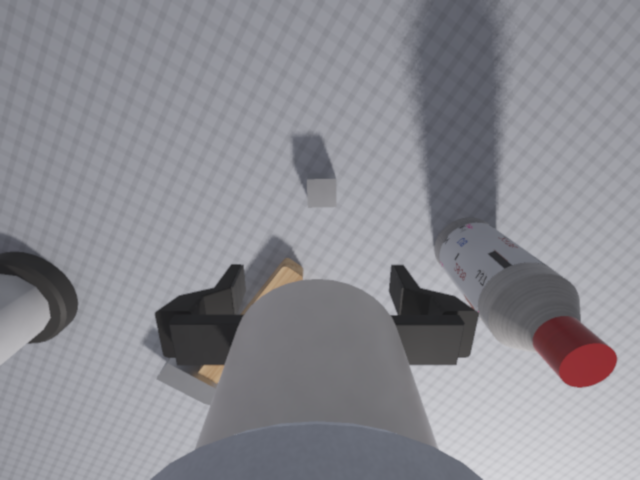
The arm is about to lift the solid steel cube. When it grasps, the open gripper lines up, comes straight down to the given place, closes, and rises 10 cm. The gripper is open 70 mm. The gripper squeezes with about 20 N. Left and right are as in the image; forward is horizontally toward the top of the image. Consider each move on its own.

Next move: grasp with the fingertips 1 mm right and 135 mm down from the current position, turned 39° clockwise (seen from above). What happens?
It slips out as the fingers close.

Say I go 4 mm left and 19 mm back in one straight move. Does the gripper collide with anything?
No.

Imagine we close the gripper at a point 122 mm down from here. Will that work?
Yes

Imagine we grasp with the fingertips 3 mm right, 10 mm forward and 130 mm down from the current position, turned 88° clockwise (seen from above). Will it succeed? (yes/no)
yes

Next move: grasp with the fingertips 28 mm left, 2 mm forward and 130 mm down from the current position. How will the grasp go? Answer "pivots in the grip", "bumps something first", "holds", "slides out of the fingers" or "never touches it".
bumps something first

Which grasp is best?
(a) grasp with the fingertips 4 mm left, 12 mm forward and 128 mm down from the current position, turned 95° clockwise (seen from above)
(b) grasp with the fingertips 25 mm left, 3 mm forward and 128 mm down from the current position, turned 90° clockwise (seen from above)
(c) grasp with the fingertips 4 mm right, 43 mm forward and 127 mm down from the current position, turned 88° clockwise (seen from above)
(a)

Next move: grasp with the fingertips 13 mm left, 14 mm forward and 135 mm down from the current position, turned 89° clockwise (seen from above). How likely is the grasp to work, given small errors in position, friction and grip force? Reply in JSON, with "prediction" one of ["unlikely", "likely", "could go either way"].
{"prediction": "could go either way"}

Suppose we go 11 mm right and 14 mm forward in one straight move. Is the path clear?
Yes

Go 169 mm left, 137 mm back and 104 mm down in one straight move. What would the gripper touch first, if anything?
Nothing
